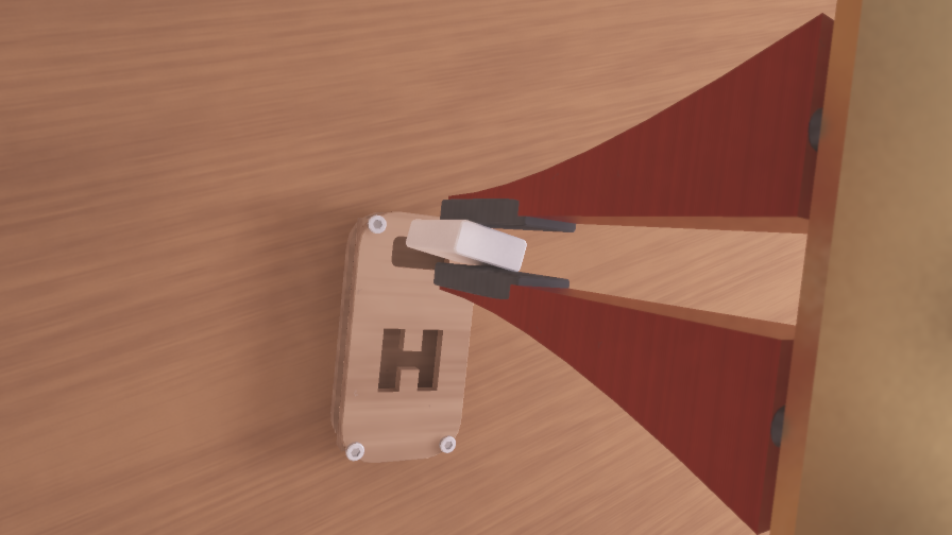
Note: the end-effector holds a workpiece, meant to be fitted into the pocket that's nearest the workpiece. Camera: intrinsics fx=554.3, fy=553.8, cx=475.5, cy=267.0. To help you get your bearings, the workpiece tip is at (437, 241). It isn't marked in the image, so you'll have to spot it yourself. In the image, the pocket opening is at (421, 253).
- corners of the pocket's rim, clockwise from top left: (393, 235), (451, 241), (448, 271), (390, 266)
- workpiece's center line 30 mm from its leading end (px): (479, 245)
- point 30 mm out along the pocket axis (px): (455, 259)
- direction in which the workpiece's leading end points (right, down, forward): [-0.45, -0.08, 0.89]
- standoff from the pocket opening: 28.1 mm
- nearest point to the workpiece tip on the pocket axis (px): (452, 258)
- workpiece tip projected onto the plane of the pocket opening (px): (407, 238)

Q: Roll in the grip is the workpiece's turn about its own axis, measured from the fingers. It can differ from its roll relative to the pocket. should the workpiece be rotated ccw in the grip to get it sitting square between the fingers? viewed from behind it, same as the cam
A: yes

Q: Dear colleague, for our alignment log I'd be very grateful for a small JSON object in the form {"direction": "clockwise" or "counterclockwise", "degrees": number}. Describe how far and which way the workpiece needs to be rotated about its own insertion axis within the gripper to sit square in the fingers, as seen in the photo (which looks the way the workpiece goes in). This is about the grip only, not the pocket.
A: {"direction": "counterclockwise", "degrees": 10.9}

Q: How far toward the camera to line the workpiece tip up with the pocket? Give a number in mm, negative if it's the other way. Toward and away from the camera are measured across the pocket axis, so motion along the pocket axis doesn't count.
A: -6.3

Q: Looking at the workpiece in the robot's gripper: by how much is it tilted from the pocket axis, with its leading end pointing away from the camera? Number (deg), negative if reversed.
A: 0.0

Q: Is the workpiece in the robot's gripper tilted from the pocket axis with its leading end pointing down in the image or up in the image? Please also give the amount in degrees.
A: 0.0°

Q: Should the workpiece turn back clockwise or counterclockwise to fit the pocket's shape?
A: counterclockwise

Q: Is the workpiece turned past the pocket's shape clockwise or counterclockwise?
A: clockwise

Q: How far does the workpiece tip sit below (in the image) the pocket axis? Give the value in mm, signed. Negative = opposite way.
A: -5.0

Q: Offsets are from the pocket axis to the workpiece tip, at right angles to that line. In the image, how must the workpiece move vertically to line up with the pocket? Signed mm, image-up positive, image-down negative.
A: -5.0 mm
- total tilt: 0.0°
